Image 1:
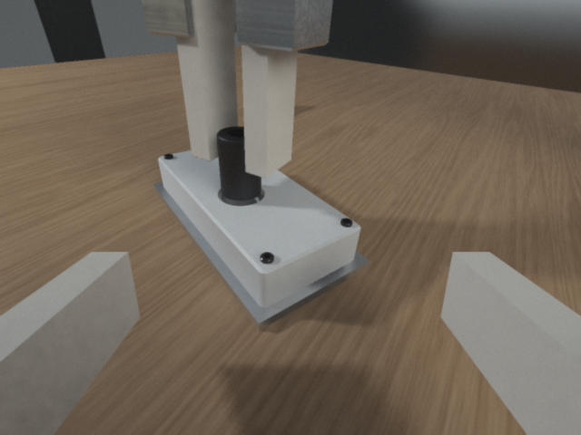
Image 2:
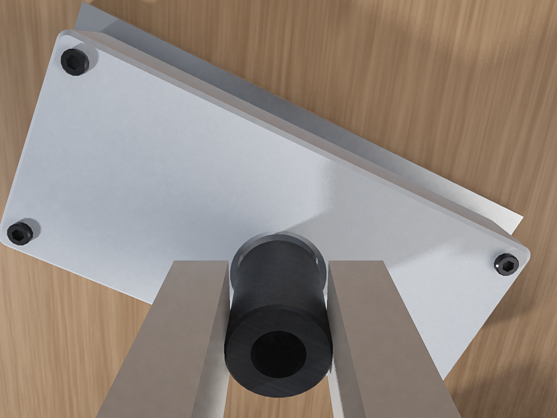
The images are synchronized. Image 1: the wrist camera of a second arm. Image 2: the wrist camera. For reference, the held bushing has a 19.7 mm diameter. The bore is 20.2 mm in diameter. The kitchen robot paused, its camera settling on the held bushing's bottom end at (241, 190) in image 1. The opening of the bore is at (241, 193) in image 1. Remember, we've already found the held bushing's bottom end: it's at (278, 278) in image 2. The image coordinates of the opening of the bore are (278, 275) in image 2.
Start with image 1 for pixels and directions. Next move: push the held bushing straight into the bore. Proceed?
Yes. It's lined up and straight, so guide it straight in.
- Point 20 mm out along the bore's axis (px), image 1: (239, 156)
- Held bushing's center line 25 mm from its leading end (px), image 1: (239, 142)
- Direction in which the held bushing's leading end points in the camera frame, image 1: [-0.05, 0.82, 0.57]
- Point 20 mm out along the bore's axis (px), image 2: (278, 321)
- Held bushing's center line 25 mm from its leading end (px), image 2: (278, 341)
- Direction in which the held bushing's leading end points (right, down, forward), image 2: [0.00, -0.32, 0.95]
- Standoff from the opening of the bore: 1.7 mm
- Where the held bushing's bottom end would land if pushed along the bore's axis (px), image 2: (278, 275)
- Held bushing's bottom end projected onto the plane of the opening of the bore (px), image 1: (241, 193)
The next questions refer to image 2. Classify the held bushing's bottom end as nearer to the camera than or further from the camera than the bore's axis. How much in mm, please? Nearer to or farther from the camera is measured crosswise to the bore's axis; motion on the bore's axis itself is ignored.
0.0 mm
